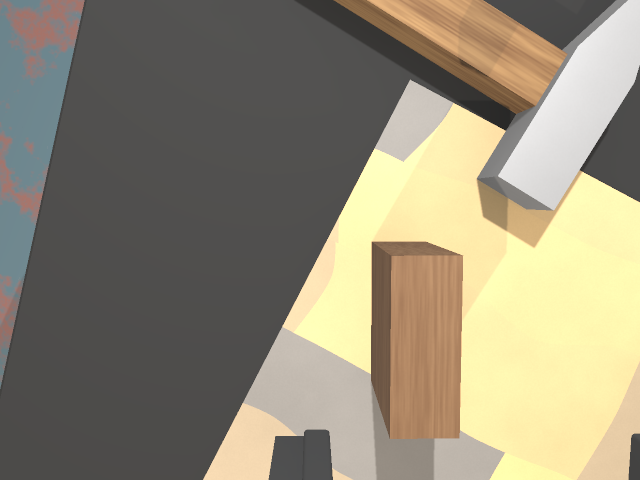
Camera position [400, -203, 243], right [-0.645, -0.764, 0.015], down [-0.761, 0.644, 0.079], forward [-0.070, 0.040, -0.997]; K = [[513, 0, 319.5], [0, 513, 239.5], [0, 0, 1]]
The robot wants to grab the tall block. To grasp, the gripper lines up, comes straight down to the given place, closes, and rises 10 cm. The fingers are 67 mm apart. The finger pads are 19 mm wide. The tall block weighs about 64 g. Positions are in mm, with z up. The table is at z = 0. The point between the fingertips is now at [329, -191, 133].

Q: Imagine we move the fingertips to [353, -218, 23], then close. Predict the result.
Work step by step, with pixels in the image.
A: Open fingertips: [333, 259] and [488, 262]
Their height above the table: 23 mm
Way in: clear.
The fingers overlap it by 38 mm from their tips.
Width at the pads: 25 mm
Once gripped, the pads press on it head-on.
Weight: about 64 g
Center of mass: [410, 327], 29 mm horizontally from the middle of where it's gripped
The pads can hold that.
Answer: It's held firmly, and lifts cleanly.
